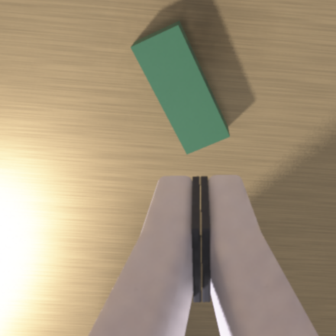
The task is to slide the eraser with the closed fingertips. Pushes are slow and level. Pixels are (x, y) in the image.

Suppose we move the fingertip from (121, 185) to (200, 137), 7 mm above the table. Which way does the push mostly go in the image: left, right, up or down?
right

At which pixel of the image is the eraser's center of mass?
(183, 90)

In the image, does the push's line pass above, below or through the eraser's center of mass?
Below it

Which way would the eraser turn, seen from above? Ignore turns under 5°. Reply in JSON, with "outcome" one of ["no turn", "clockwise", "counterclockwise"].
{"outcome": "counterclockwise"}
